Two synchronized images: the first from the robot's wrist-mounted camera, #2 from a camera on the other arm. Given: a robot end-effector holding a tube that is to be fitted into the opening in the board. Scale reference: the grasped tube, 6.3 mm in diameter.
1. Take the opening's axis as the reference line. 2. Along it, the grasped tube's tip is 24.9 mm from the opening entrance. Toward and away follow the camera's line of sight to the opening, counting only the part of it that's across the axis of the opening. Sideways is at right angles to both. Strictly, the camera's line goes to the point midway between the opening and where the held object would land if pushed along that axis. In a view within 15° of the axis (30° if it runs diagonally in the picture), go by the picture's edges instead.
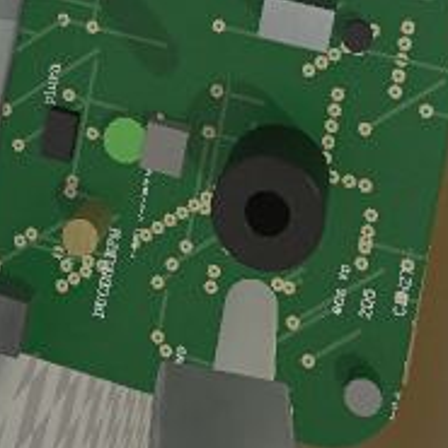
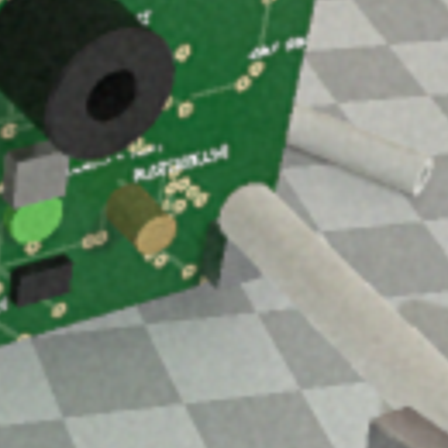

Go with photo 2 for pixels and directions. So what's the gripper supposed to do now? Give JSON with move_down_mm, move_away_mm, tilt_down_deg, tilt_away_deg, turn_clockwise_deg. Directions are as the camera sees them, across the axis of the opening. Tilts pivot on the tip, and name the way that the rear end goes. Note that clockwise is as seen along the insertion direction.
{"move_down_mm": 0.9, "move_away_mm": 0.8, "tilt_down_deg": -1, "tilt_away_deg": 7, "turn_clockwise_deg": 0}
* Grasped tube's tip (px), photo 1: (251,306)
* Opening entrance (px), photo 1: (266,214)
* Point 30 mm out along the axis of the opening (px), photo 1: (234,325)
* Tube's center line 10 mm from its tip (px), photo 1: (246,346)
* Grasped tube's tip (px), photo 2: (247,211)
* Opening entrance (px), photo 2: (113,97)
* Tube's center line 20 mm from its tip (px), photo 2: (357,321)
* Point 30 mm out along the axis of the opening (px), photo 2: (273,249)
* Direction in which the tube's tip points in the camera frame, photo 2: [-0.37, -0.55, 0.75]
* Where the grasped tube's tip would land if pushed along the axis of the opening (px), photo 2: (115,87)
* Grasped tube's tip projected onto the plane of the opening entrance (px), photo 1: (274,217)
